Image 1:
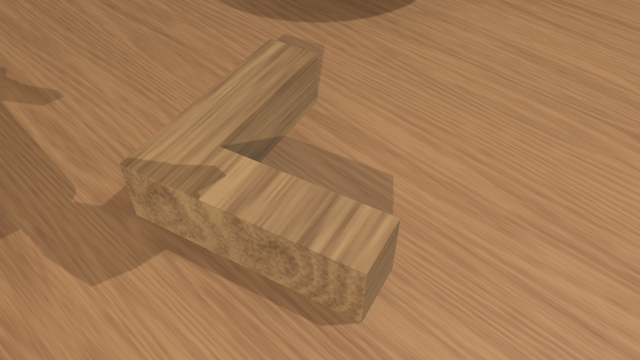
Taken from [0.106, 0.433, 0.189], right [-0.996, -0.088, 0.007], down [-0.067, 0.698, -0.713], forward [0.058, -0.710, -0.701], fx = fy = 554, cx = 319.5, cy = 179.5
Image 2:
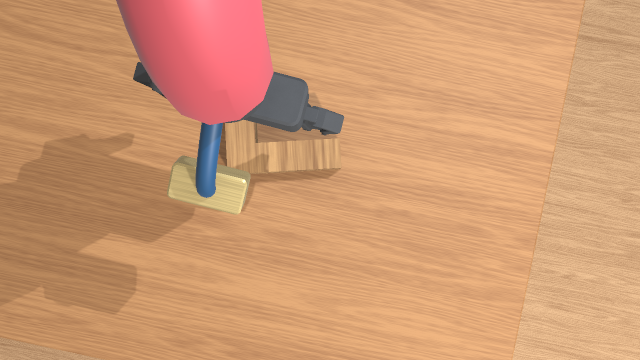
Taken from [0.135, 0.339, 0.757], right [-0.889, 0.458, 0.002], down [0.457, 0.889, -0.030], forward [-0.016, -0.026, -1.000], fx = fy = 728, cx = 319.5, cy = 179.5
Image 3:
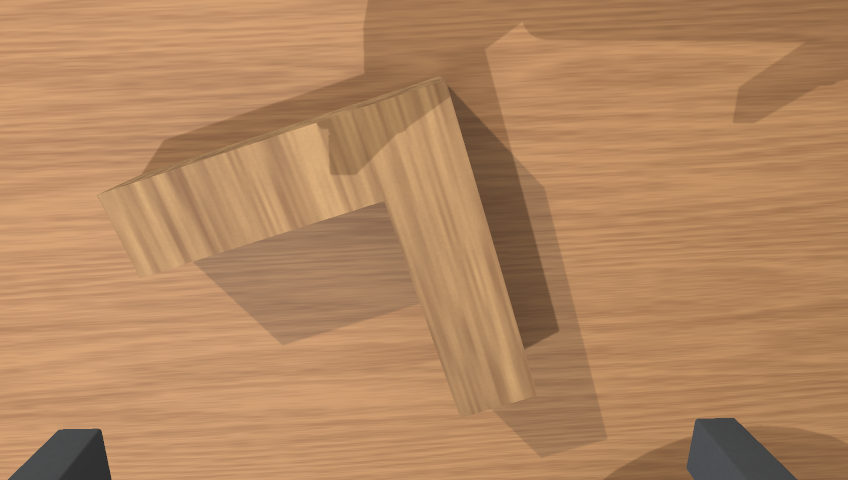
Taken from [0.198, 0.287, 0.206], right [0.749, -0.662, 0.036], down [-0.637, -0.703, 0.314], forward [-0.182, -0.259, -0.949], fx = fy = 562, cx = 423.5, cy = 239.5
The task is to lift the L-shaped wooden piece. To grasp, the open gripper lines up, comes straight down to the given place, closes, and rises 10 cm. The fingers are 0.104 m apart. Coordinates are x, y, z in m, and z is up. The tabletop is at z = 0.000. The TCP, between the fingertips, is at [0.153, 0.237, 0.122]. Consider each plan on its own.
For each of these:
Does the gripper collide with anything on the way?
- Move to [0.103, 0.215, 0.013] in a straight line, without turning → Yes
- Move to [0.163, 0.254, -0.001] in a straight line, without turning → Yes
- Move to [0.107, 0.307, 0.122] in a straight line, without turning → No
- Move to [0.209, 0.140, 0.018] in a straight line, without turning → Yes
